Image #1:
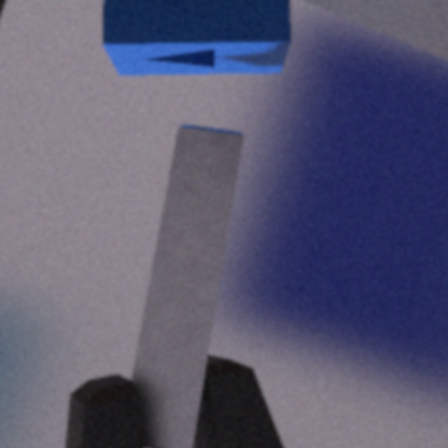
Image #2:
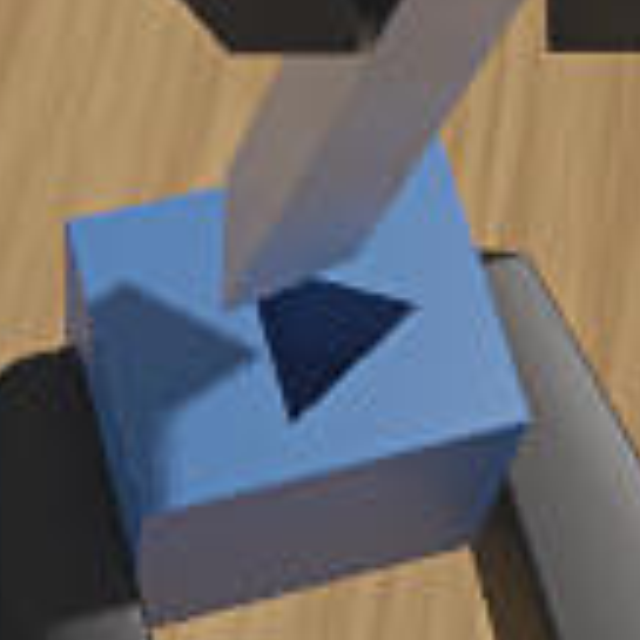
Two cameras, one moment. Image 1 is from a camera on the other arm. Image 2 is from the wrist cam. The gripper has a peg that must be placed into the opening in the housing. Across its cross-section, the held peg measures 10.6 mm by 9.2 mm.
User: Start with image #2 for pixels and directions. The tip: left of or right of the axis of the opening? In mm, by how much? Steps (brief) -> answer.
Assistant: Tip at (266, 250), opening at (318, 329)
Gap along the axis ≈ 11.1 mm
Pushed straight in, it lands at (256, 311)
Its miss has a component of 64.0 px left
Scale that way ≈ 14.31 px/mm
Offset = 64.0 / 14.31 = 4.5 mm
So: left, 4.5 mm

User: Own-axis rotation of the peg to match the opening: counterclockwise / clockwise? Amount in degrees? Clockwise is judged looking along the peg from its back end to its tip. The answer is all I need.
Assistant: counterclockwise, 17 degrees

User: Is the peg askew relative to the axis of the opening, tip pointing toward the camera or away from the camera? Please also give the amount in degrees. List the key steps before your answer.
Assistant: Tip at (266, 250)
30 mm back along its center line: (392, 32)
If it were straight, that would be at (299, 47)
The difference has a component of 36.4 px away from the camera
At about 15.66 px/mm, that's 36.4 / 15.66 = 2.3 mm
Its back end leans asin(2.3 / 30) = 4° that way, so its tip points toward the camera
So: toward, 4 degrees

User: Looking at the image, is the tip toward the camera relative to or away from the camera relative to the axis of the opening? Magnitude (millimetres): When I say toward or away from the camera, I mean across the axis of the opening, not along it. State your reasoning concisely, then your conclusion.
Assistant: Image #2: tip at (266, 250), opening at (318, 329)
Image #1: tip at (216, 130), opening at (190, 58)
Let g be the gap along the axis, d the offset away from image #2's camera, and s the offset to the right in image #2
s ≈ -4.5 mm
In image #2 it looks 4.3 mm out along the axis: 0.36 g + 0.93 d + 0.03 s = 4.3
In image #1 it looks 11.4 mm out along the axis: 0.98 g + 0.2 d - 0.09 s = 11.4
Solving: g = 11.1 mm, d = 0.5 mm
So: away, 0.5 mm

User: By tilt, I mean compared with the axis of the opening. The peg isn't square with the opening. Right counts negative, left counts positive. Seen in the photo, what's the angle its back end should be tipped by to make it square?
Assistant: 10°

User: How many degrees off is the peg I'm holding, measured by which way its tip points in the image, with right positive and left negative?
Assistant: -10°
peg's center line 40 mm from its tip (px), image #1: (168, 402)
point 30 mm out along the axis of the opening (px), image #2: (357, 151)
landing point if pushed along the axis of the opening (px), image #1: (215, 61)

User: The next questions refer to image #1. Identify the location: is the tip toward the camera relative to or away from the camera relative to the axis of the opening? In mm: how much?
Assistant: away, 2.3 mm

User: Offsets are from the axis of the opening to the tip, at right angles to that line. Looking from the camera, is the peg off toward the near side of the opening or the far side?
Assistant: Far side

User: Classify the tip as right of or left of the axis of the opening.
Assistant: right
